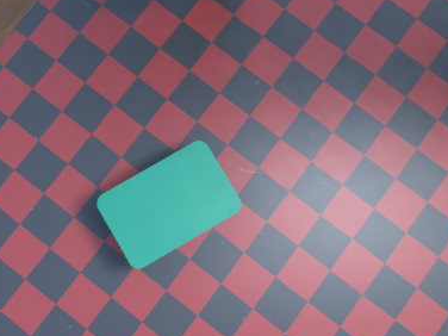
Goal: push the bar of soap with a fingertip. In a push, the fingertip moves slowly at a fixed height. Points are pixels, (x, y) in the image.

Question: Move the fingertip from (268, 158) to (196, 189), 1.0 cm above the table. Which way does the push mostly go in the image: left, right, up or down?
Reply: left

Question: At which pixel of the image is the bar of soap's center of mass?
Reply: (166, 204)

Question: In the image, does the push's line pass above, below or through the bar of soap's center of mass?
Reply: Through it

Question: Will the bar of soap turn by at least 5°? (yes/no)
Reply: no
